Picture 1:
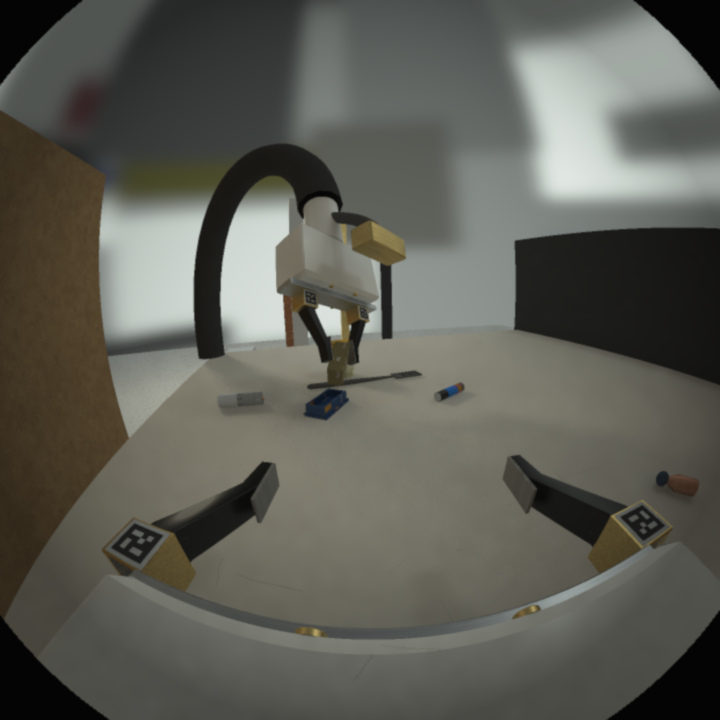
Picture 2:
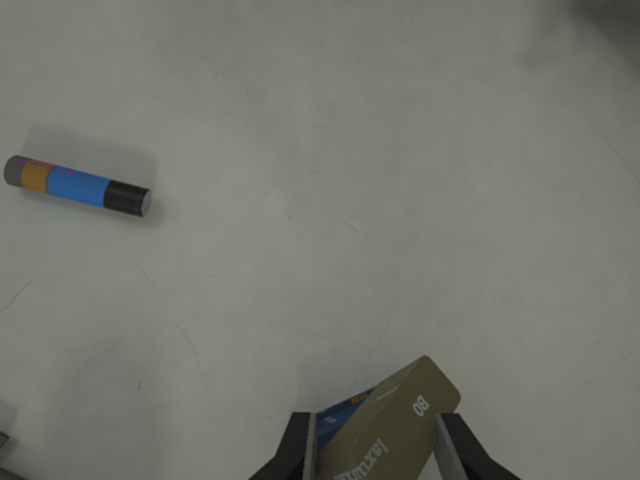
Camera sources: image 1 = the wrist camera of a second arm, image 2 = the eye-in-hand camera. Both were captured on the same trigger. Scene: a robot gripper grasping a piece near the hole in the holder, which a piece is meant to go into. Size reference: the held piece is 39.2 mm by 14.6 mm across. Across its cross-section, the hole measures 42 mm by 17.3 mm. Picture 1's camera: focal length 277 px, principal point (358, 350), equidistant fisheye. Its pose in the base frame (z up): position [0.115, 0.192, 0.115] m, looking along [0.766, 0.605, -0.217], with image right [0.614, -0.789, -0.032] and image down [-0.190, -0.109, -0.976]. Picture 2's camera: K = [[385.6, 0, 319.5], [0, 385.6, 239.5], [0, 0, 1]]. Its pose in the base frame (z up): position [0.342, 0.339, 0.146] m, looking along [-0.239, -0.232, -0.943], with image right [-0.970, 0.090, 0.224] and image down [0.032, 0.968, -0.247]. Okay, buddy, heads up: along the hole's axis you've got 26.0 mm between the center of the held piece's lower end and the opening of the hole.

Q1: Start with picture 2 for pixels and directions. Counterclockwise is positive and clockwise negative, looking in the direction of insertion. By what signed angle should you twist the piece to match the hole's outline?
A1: -16°

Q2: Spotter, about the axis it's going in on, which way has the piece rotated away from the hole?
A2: Counterclockwise

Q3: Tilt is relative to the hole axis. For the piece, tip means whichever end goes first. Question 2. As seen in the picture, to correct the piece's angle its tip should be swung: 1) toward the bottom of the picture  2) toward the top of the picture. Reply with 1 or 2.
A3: 2

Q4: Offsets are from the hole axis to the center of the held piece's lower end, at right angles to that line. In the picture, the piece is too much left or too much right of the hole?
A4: Too much left

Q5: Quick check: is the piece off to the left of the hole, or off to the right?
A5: It's off to the left.

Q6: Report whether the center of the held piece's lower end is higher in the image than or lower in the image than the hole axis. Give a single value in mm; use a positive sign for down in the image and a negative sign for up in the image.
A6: -5.6

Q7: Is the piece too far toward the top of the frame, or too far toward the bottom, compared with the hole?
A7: Too far toward the top
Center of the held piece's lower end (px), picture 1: (338, 370)
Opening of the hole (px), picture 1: (326, 397)
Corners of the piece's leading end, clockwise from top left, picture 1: (334, 355), (348, 357), (342, 386), (326, 384)
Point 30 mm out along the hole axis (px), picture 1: (324, 368)
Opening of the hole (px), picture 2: (375, 439)
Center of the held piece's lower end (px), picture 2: (365, 442)
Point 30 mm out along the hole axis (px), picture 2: (416, 467)
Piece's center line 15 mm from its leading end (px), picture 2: (399, 426)
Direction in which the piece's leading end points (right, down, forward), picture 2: [-0.48, 0.59, 0.65]
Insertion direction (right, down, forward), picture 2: [-0.22, 0.25, 0.94]
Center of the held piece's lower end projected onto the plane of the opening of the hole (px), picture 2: (339, 423)
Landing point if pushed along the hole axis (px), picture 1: (339, 394)
